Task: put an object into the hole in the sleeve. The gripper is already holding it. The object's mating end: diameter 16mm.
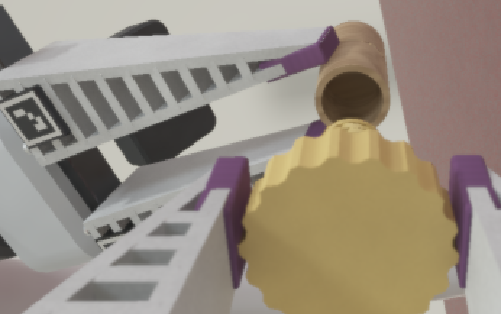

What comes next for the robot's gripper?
It's lined up and straight, so slide it straight in.
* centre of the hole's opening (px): [352, 101]
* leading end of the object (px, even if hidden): [352, 147]
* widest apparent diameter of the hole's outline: 62 px
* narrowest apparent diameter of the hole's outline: 58 px
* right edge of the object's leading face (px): [383, 148]
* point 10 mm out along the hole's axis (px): [352, 115]
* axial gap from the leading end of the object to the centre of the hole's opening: 28.6 mm
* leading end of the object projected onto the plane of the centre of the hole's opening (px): [353, 101]
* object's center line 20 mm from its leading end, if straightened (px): [350, 191]
